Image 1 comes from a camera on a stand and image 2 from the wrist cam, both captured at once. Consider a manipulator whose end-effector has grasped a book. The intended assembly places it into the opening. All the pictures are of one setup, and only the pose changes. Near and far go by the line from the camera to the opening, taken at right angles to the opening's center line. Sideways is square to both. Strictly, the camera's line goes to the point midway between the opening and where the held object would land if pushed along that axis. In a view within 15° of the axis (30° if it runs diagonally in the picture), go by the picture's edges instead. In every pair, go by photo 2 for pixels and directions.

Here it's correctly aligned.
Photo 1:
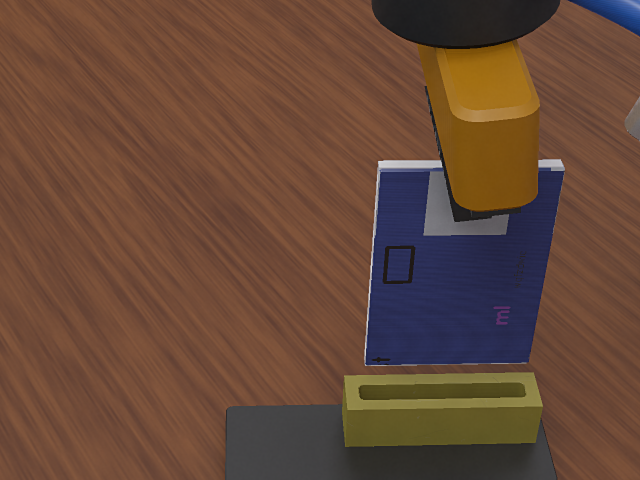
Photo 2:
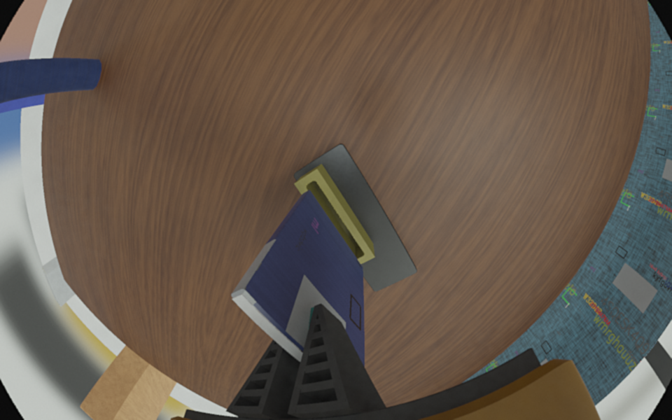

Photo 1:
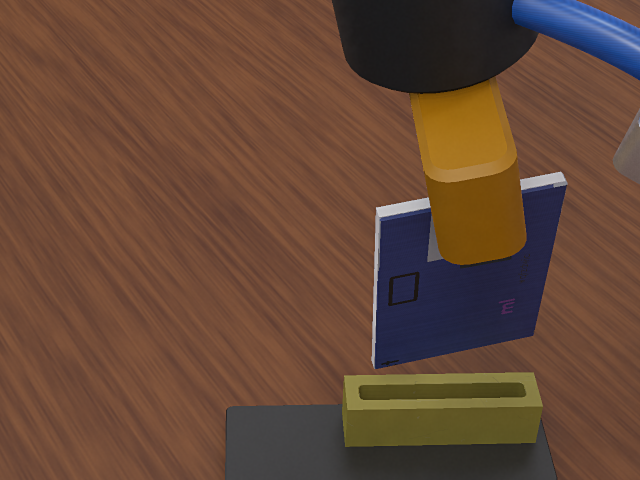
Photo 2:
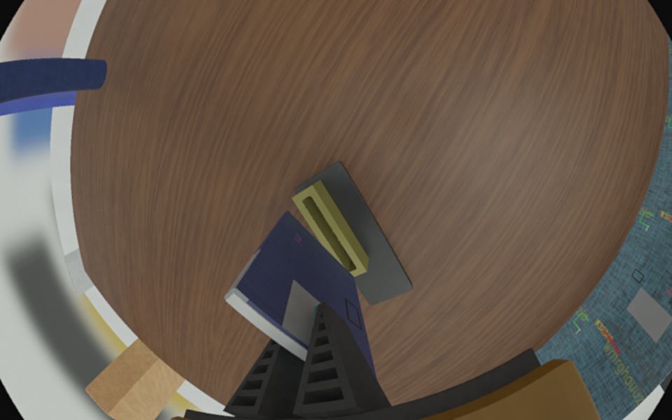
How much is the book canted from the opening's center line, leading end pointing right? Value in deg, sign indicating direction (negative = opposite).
-9.9

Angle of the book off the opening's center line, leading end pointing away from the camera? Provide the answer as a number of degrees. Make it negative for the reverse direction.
10.6

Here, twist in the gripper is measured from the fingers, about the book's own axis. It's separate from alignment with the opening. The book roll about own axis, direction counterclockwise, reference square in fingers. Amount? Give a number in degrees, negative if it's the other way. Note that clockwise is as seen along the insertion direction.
9.8

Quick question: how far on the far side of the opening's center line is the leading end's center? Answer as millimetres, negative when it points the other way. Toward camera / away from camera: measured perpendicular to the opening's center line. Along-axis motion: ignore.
0.0

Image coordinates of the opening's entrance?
(330, 236)

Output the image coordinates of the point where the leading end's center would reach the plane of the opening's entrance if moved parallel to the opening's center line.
(327, 234)

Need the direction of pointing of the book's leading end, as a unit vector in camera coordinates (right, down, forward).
[-0.04, -0.22, 0.97]

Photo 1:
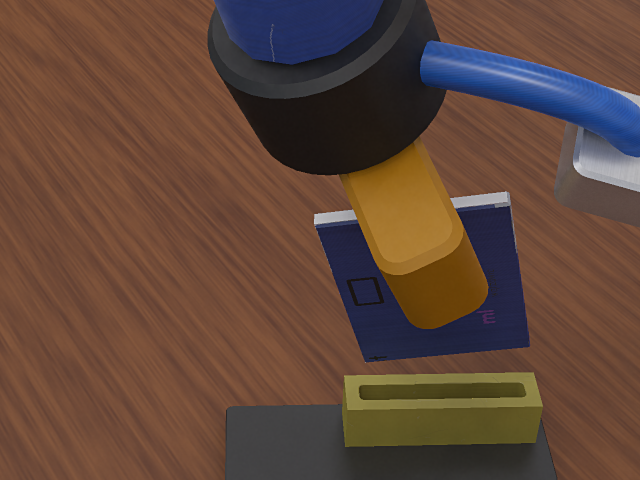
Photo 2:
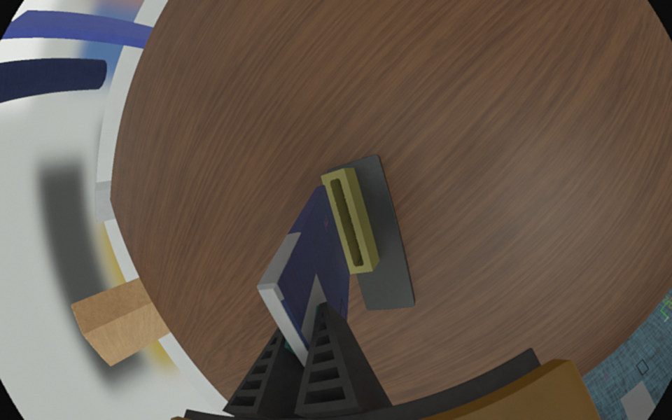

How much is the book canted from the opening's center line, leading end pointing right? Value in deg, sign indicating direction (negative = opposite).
-19.0

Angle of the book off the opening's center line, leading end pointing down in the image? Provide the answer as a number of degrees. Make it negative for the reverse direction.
-9.1

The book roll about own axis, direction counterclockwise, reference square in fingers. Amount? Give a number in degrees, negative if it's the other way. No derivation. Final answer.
-17.8

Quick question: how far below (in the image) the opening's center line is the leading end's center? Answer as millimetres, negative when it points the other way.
0.6

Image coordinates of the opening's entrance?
(347, 223)

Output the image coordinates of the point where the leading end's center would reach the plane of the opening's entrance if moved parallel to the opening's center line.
(347, 224)

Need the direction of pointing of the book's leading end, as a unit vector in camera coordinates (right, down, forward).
[0.08, -0.35, 0.93]

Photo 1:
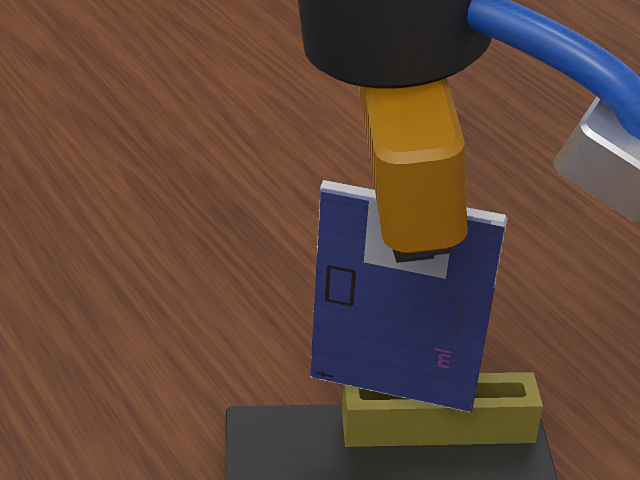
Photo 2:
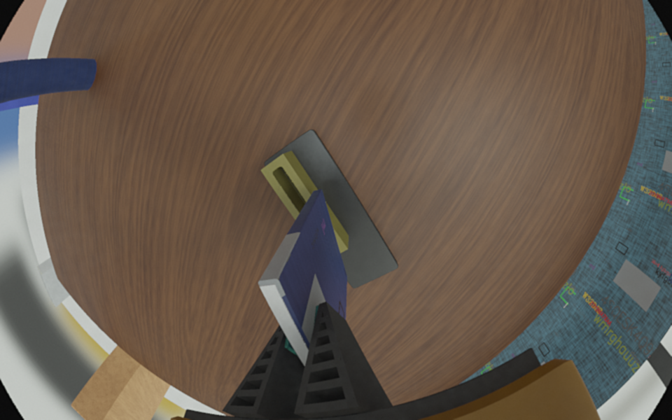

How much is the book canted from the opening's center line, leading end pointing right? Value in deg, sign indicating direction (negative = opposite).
-0.3

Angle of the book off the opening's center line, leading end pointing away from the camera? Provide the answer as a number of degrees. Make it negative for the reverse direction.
1.6

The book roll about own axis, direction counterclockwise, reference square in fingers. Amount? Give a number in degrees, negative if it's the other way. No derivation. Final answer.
-17.6

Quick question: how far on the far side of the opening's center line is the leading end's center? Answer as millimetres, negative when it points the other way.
8.6

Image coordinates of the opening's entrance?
(304, 210)

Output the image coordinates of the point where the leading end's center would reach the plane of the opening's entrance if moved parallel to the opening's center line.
(332, 231)

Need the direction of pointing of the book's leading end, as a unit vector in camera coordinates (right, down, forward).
[0.06, -0.31, 0.95]
